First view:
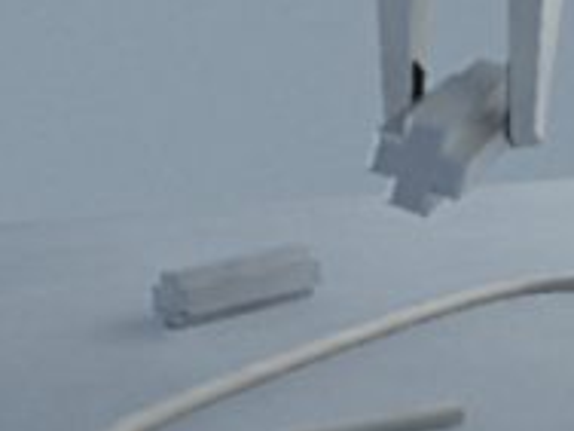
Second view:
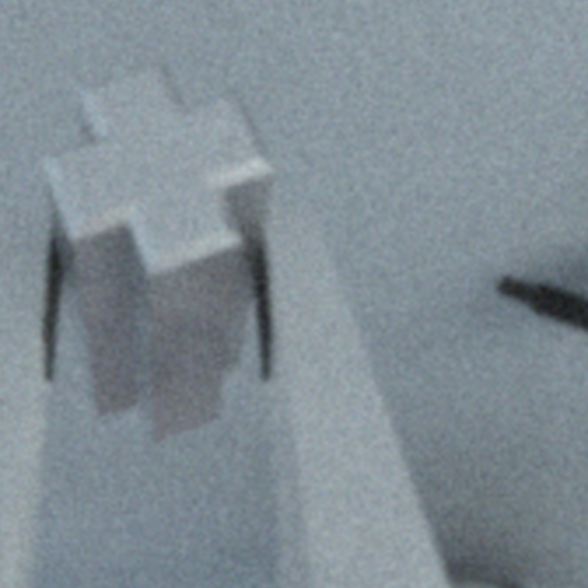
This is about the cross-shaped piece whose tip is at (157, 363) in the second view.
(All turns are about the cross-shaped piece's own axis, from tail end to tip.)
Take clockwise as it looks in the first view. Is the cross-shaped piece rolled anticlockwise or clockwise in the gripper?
Clockwise
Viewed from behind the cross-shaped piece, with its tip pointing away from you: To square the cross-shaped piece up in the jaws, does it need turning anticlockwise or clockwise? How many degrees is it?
21° clockwise
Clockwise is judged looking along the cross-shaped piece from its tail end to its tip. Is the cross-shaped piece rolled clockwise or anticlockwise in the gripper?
Anticlockwise
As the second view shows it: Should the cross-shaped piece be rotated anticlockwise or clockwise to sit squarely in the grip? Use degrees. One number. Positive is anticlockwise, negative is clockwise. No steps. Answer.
-21
